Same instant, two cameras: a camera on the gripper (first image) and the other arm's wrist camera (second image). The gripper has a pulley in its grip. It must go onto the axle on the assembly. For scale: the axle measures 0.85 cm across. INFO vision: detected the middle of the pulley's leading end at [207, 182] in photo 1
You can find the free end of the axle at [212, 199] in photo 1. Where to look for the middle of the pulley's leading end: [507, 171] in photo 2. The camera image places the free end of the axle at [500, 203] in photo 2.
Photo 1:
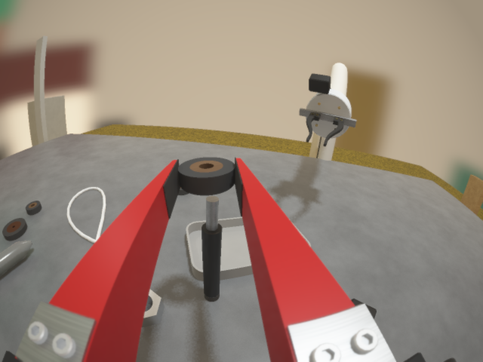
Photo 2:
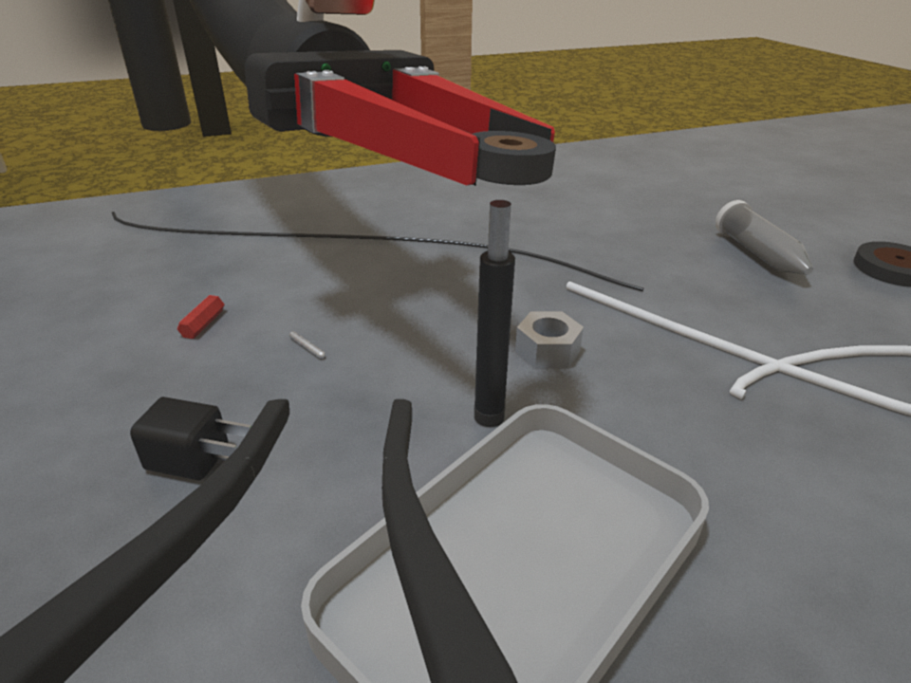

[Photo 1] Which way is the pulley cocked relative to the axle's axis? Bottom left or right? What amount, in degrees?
right, 4°
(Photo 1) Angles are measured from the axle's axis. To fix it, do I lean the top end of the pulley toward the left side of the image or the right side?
Right side
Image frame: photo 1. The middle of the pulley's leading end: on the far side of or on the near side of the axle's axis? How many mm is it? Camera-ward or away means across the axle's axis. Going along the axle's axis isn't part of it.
near side, 1 mm
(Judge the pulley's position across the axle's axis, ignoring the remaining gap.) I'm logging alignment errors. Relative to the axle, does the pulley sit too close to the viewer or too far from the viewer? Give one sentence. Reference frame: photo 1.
It sits too close to the viewer.
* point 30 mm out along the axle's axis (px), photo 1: [214, 154]
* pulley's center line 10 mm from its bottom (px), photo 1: [206, 167]
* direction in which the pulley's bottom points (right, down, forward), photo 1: [-0.01, 0.92, 0.40]
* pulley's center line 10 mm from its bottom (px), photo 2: [510, 145]
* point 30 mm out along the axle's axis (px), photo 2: [504, 126]
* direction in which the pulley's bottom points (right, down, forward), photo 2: [-0.06, 0.85, 0.52]
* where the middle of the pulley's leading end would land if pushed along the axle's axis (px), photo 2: [505, 200]
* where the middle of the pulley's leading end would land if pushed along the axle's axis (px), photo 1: [207, 199]
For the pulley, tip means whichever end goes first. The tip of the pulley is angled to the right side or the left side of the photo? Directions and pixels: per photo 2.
It is angled to the left side.
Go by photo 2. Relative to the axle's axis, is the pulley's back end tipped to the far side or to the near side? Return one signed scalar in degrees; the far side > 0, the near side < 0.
3
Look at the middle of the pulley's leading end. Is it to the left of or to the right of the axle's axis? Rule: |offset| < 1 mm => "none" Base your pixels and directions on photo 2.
right
